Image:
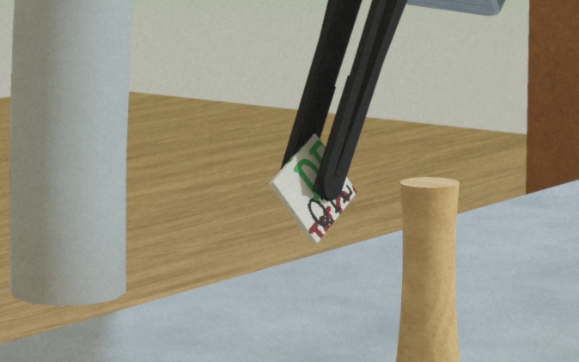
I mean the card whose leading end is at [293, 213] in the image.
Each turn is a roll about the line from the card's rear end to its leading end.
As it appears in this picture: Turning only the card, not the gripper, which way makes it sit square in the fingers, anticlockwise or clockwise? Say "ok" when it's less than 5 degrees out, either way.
clockwise

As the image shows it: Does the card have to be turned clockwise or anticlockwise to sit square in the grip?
clockwise
